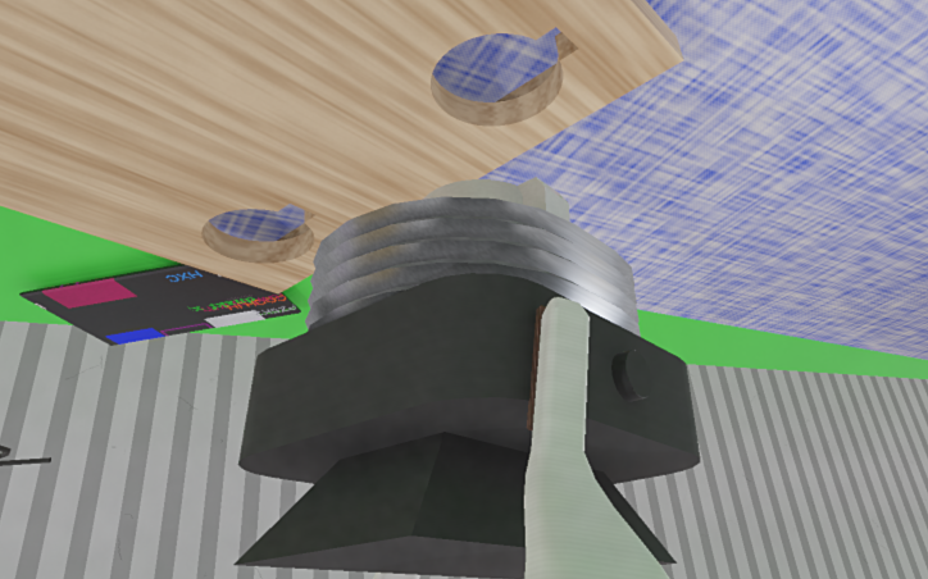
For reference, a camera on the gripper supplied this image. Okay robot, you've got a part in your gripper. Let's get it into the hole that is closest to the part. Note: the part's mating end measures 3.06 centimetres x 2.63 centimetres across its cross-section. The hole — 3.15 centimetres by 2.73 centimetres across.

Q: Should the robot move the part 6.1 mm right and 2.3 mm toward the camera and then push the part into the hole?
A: No. Tilt the part's rear end 5° right, pivoting on its tip. Then make that move, and guide it straight in.
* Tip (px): [481, 214]
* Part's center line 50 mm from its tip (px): [480, 496]
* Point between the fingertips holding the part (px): [476, 392]
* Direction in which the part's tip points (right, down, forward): [-0.04, -0.86, 0.50]
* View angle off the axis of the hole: 48°
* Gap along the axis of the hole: 29.7 mm
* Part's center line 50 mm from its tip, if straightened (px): [509, 493]
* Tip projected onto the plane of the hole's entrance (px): [469, 94]
